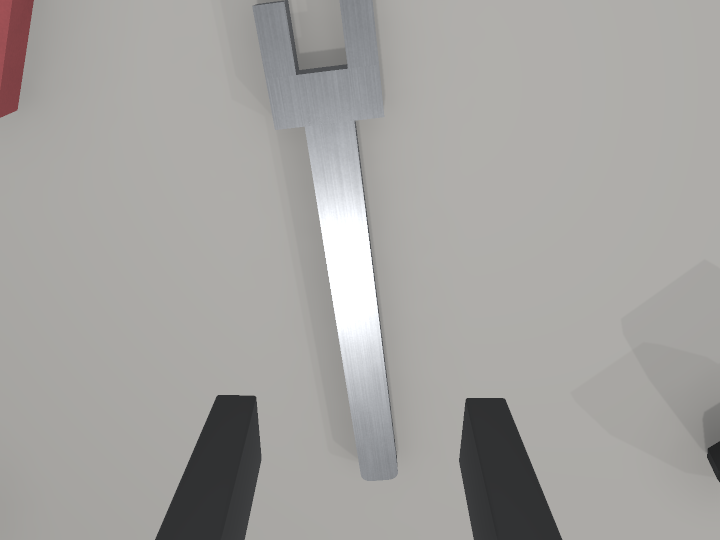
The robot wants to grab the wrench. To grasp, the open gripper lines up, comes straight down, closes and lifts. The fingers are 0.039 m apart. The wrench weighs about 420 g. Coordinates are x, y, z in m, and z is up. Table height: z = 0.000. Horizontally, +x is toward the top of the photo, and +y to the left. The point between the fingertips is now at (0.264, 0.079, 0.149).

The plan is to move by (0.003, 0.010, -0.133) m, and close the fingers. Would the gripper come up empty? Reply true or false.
true

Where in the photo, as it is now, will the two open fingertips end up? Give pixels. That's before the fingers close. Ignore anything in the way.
(284, 187) and (386, 188)

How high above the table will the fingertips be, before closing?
0.016 m

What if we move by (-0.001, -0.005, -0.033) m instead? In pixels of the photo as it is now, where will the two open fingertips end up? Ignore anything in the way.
(303, 336) and (464, 338)

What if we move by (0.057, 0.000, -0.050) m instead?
(274, 80) and (449, 81)

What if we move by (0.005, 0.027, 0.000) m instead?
(112, 405) and (319, 408)

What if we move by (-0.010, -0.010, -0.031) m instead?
(321, 374) and (481, 376)

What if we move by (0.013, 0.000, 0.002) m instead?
(251, 382) and (469, 384)
